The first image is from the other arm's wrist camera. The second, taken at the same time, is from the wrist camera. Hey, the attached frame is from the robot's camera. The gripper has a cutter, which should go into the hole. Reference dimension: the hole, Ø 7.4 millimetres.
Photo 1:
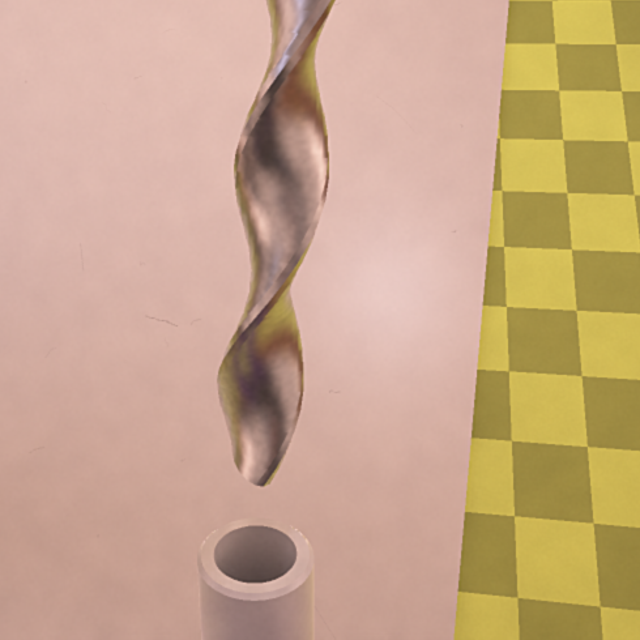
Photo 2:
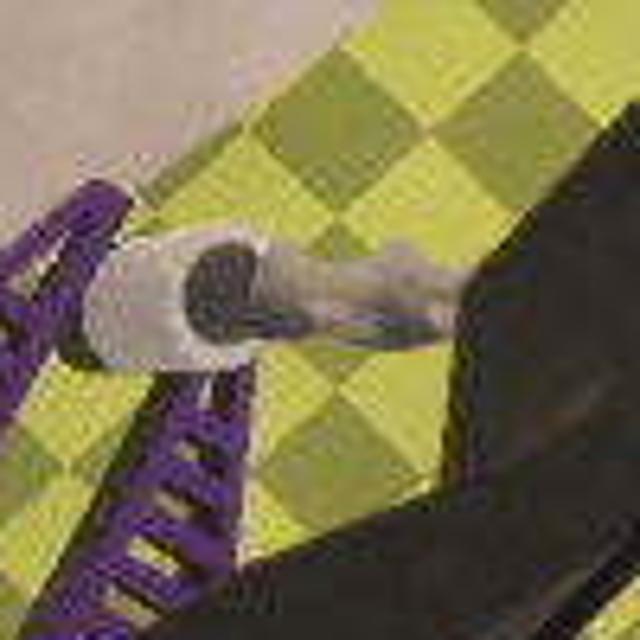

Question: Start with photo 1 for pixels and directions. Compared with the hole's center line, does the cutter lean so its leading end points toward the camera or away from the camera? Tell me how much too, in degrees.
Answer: 0 deg

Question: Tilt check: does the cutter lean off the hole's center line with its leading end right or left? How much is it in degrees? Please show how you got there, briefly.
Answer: Leading end at x=252, y=460
30 mm back along its center line: x=287, y=109
If it were straight, that would be at x=242, y=107
The difference has a component of 44.8 px right
At about 13.74 px/mm, that's 44.8 / 13.74 = 3.3 mm
Its rear end leans asin(3.3 / 30) = 6° that way, so its leading end points left
=> left, 6 deg
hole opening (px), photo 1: x=255, y=553
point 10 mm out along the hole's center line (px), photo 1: x=252, y=456
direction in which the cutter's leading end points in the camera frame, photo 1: [-0.08, 0.94, 0.33]
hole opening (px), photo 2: x=228, y=293
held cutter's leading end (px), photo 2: x=270, y=287
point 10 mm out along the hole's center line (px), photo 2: x=272, y=287
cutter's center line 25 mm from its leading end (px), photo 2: x=434, y=293
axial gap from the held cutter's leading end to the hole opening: 9.6 mm
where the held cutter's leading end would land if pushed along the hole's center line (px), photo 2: x=228, y=293
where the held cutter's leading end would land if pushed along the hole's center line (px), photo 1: x=255, y=553
